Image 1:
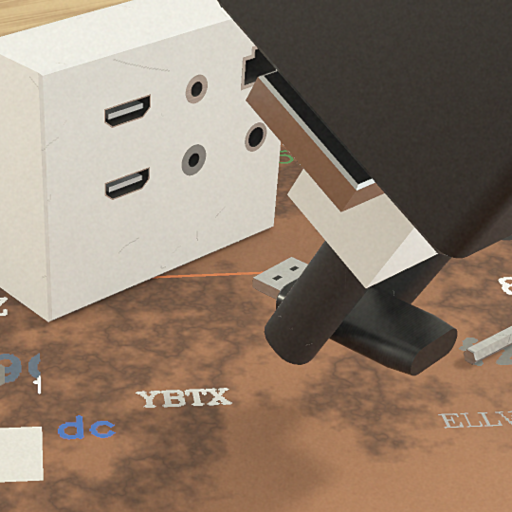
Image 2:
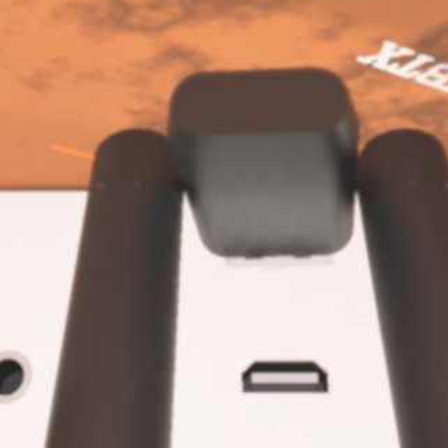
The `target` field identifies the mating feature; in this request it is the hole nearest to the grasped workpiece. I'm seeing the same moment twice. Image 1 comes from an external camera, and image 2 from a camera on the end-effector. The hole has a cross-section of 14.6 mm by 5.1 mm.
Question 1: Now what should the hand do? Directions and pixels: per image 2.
Swing the grasped workpiece's back end 5° to the right, pivoting on its tip. Shift the grasped workpiece 3 mm to the right and 6 mm toward the bottom of the picture. Then guide it straight in.
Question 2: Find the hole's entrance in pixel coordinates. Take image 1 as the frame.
[127, 184]
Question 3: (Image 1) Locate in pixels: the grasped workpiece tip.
[271, 274]
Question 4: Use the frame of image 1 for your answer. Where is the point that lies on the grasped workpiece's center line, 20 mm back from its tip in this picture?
[338, 306]
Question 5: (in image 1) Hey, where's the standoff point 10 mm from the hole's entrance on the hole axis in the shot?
[151, 197]
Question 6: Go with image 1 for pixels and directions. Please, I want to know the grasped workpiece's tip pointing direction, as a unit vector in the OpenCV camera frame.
[-0.66, -0.41, 0.63]
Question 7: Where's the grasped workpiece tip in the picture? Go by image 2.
[279, 250]
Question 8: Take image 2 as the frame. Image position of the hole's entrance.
[284, 376]
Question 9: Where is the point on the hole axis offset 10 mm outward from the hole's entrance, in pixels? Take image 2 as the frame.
[287, 363]
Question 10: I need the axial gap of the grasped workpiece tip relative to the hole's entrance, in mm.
51
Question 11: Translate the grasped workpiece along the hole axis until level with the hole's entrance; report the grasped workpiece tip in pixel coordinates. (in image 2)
[265, 342]
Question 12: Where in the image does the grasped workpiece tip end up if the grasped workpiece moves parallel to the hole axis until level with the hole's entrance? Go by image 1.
[136, 200]
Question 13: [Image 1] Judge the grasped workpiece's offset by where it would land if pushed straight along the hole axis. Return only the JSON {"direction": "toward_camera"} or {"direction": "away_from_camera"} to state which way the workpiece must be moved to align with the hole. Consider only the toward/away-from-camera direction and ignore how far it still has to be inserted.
{"direction": "toward_camera"}
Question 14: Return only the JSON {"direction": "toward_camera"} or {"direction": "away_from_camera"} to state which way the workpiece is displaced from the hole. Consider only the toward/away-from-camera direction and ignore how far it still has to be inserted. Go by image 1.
{"direction": "away_from_camera"}
